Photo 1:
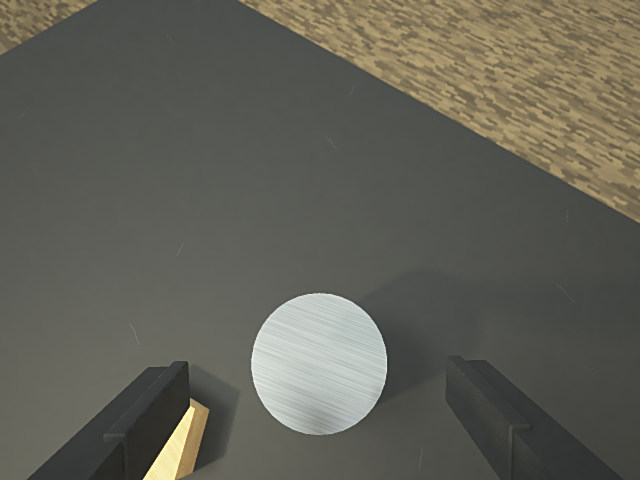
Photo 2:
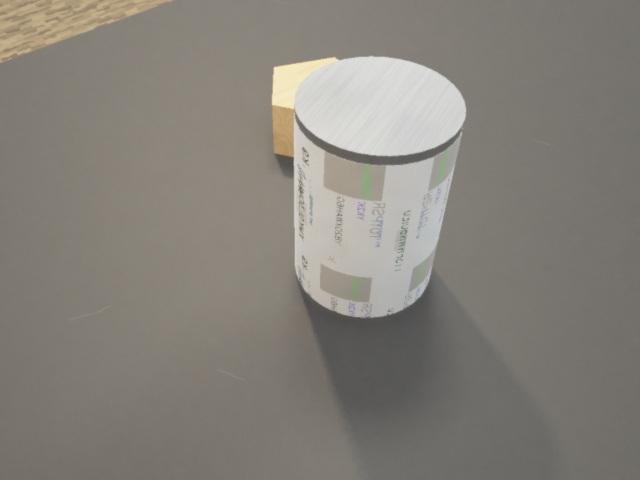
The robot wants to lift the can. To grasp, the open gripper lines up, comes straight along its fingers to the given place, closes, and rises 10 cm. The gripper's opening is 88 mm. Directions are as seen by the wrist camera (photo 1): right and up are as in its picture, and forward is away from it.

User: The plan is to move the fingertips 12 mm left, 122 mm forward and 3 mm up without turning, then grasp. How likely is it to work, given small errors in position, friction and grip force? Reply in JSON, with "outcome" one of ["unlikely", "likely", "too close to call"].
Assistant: {"outcome": "unlikely"}
